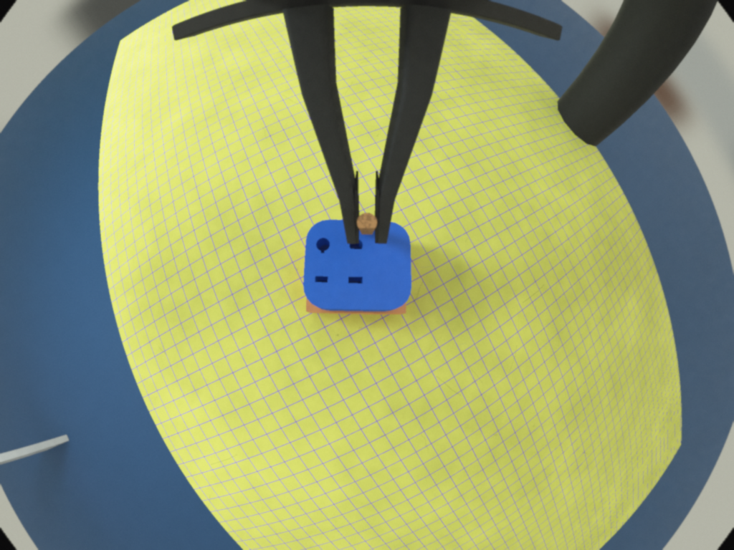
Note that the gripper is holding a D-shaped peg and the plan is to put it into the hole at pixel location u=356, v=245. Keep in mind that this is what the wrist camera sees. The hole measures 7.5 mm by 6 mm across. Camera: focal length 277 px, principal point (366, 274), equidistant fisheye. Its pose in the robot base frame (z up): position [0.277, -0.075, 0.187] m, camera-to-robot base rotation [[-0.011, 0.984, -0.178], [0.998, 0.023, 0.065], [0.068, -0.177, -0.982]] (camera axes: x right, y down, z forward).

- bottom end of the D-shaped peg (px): (367, 230)
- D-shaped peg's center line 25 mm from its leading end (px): (367, 227)
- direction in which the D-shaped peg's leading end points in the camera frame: [0.00, -0.11, 0.99]
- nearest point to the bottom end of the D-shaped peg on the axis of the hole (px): (356, 244)
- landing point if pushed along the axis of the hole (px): (366, 231)
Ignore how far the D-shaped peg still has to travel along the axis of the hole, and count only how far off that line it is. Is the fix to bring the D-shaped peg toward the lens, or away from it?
Toward the lens, 9.0 mm.
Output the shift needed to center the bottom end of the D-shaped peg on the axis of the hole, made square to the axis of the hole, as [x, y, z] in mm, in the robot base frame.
[8.3, -5.9, 0.0]
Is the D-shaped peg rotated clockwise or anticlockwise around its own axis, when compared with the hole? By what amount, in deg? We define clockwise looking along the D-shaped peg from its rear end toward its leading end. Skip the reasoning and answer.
1 deg anticlockwise
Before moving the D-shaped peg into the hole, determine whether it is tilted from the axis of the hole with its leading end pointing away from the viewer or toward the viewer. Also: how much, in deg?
17 deg away
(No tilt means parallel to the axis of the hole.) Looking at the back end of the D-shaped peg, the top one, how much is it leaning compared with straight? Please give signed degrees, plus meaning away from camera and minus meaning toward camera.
-17°
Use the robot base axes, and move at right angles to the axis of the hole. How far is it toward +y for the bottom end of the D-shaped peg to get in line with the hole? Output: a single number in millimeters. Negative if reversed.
-5.9
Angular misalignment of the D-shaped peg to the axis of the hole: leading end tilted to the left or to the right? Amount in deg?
1 deg right
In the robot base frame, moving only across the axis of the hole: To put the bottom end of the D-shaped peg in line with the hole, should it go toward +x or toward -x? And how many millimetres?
8.3 mm +x
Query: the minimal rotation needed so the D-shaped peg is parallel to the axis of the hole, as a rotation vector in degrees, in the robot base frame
[-4, -16, 0]
